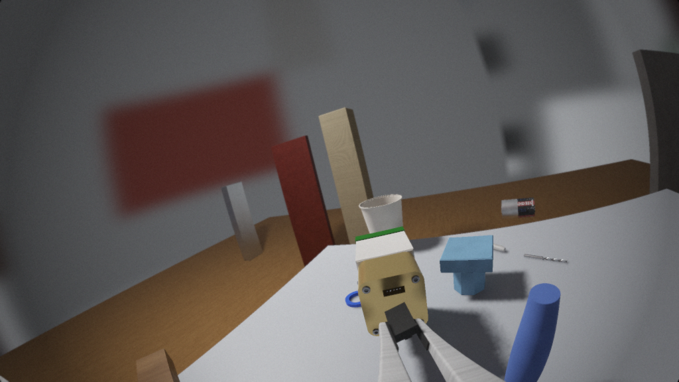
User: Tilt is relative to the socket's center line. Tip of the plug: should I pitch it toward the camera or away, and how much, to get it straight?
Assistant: Toward, 6.0°
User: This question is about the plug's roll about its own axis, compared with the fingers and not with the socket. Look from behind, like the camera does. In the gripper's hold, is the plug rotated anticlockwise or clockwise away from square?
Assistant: It's rotated anticlockwise by 27.8 degrees.
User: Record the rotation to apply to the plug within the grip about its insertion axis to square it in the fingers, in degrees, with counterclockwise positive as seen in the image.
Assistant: -27.8°
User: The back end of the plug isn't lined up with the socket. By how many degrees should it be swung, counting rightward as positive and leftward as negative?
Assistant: -6.0°
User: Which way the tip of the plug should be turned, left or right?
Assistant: It should be turned to the right.
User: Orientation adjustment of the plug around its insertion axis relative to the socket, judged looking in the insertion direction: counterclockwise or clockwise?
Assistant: clockwise
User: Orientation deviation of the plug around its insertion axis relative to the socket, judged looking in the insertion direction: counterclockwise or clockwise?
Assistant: counterclockwise
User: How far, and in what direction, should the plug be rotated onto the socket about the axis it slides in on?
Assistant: 14.1 degrees clockwise
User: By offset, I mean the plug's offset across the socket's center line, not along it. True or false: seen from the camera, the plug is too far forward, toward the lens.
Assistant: False
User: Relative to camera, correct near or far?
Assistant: Near
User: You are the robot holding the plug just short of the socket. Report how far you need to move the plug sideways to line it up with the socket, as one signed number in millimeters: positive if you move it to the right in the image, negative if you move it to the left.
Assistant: +1 mm
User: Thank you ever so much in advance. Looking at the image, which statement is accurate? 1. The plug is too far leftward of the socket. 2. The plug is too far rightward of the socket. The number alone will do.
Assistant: 1
